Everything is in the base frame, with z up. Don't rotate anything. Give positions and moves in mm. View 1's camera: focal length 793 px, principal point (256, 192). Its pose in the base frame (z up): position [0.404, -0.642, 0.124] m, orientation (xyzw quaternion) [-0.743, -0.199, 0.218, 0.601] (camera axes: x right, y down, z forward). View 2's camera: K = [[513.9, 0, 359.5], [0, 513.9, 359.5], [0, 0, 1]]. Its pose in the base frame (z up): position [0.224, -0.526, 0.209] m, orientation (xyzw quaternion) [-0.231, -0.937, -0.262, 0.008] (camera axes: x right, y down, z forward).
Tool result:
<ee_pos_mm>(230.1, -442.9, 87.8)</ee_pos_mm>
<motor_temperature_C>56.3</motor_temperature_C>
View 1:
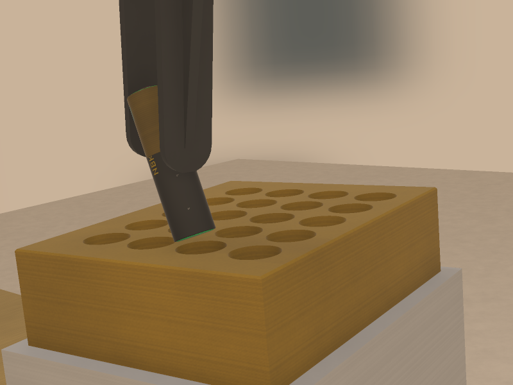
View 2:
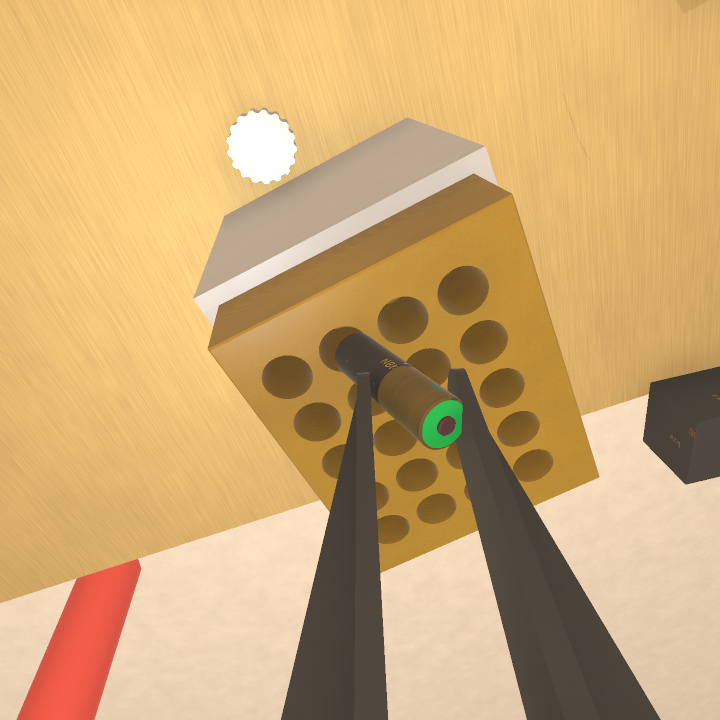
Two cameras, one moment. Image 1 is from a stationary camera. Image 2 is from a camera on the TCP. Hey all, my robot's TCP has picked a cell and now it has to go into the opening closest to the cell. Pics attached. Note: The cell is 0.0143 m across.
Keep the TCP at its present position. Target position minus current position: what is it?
(0.0, 0.0, 0.0)
